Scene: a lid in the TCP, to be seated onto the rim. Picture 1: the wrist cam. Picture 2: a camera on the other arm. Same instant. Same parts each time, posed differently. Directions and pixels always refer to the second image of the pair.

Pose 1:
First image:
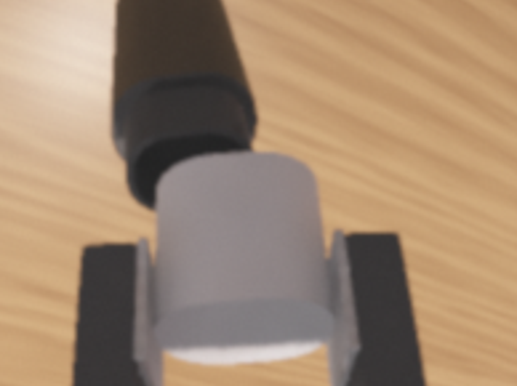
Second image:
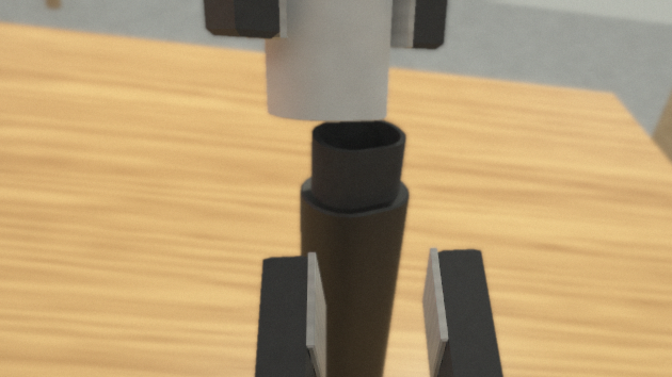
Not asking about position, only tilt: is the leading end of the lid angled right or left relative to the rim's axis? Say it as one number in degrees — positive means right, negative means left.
2

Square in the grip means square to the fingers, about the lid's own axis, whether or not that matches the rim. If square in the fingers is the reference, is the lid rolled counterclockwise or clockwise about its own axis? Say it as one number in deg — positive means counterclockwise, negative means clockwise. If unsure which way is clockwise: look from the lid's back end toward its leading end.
5

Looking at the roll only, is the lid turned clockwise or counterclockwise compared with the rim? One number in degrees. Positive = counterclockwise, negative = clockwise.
5

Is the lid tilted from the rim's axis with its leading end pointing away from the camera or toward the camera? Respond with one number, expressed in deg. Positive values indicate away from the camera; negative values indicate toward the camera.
-17

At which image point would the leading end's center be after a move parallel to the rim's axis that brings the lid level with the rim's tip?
(327, 134)

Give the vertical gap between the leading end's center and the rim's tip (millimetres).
4.5 mm

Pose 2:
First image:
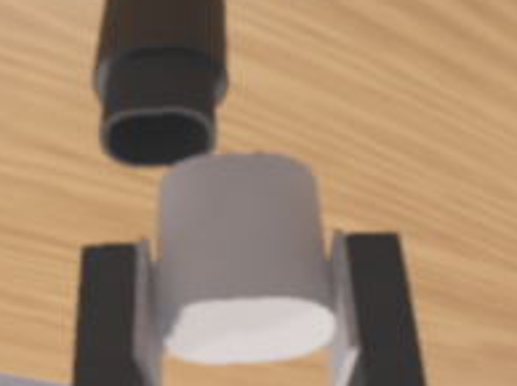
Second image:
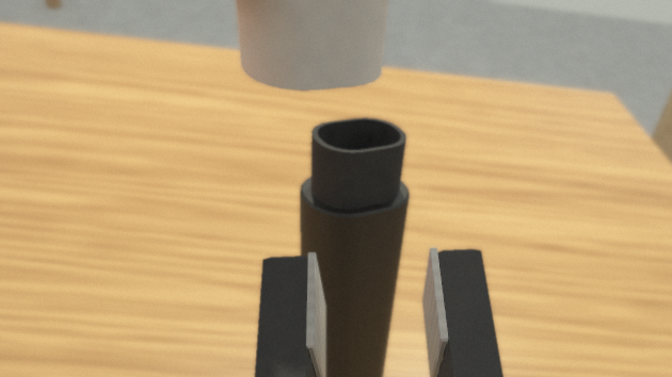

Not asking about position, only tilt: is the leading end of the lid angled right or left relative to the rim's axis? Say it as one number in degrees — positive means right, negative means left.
0

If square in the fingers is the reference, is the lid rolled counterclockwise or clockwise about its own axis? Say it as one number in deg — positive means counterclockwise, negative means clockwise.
0

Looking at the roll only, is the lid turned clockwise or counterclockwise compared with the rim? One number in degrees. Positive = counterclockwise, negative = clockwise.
0

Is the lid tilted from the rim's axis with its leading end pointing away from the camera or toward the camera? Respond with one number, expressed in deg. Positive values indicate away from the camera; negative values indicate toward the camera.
0

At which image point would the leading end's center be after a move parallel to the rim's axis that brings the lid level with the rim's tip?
(312, 153)

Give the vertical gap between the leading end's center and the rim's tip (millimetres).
17.9 mm

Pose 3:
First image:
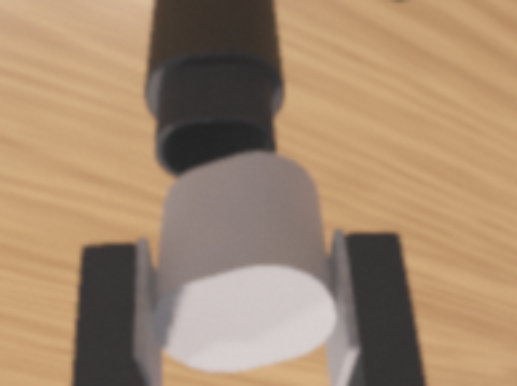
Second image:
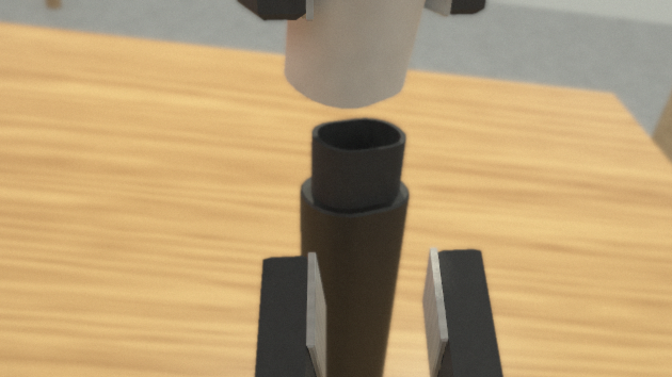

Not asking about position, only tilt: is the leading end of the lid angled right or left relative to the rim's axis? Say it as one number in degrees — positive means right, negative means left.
-6

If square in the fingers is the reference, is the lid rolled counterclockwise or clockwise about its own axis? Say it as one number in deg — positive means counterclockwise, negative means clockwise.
20

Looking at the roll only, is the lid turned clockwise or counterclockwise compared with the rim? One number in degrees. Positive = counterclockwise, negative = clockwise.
19

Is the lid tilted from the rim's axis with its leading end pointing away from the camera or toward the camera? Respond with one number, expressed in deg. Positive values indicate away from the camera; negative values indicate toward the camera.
9

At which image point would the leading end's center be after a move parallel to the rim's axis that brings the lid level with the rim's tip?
(342, 135)

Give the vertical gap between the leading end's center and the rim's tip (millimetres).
13.4 mm

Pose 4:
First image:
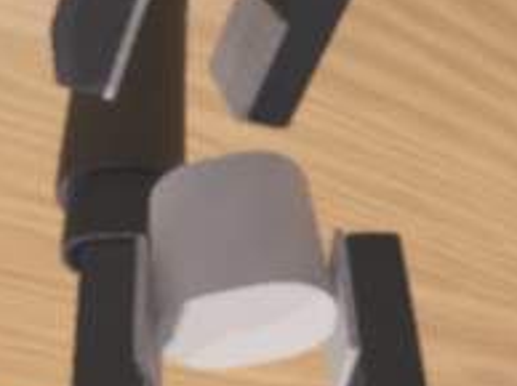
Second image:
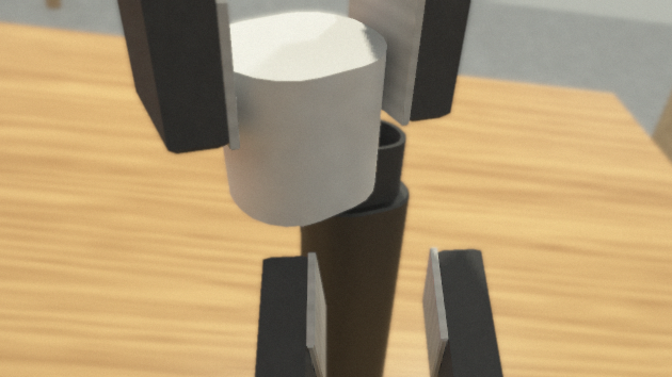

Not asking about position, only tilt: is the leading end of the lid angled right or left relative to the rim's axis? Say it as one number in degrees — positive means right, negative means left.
1

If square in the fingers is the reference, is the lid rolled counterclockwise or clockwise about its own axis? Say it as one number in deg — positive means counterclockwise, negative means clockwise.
10

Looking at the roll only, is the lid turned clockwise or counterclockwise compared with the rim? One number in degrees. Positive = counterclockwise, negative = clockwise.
10

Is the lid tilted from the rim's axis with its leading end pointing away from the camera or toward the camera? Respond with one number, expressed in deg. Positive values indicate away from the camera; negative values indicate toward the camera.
7

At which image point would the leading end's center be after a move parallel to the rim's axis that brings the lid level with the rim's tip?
(304, 197)

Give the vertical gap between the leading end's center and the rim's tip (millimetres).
2.9 mm

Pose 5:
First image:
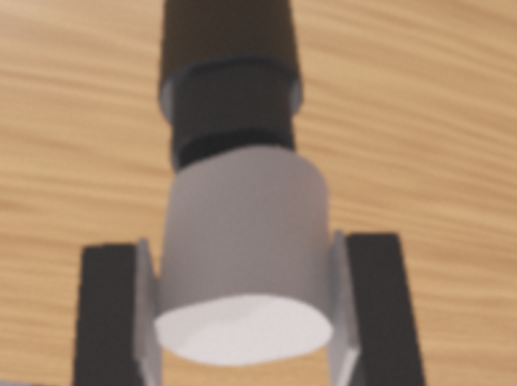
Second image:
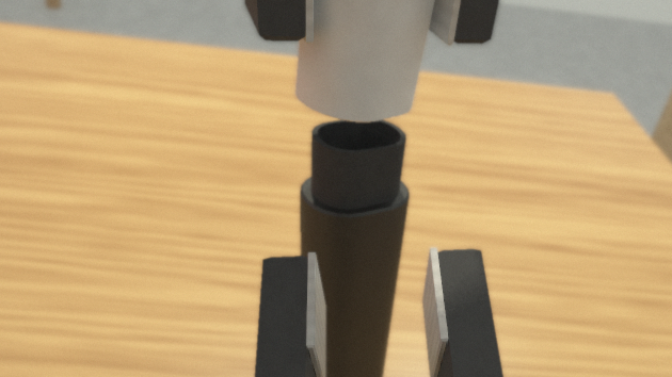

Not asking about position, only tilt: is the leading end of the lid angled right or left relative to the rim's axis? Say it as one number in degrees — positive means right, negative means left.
-5

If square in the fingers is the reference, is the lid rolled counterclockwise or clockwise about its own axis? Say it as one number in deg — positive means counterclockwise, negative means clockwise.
29

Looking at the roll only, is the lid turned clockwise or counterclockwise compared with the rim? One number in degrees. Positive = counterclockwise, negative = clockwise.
17

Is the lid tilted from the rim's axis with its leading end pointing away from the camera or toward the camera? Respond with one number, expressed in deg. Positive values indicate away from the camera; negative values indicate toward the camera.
-2

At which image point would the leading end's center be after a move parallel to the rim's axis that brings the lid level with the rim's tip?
(352, 137)

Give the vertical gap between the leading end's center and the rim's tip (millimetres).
8.7 mm

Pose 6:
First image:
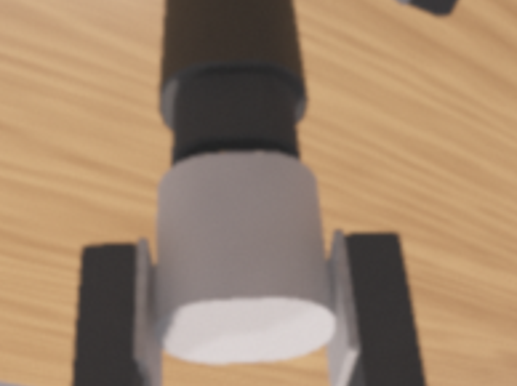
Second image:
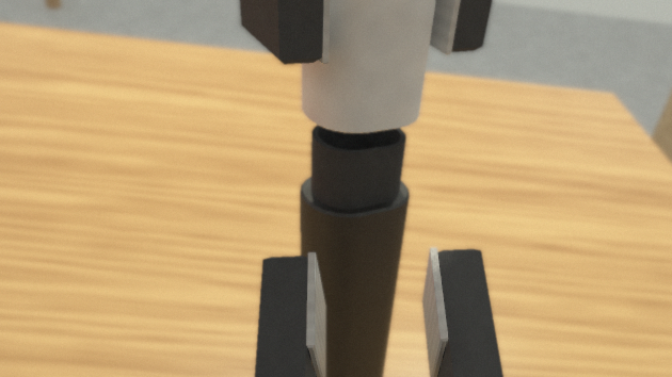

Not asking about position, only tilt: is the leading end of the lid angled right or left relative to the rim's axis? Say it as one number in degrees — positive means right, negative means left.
0

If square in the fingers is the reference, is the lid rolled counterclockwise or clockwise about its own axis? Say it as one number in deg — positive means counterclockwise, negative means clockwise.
0

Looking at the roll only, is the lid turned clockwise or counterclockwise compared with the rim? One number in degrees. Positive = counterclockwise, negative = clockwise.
0

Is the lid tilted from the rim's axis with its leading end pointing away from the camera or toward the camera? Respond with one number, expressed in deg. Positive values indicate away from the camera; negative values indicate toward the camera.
0

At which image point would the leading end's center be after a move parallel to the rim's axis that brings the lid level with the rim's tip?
(359, 133)

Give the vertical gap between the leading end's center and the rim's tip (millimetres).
5.5 mm
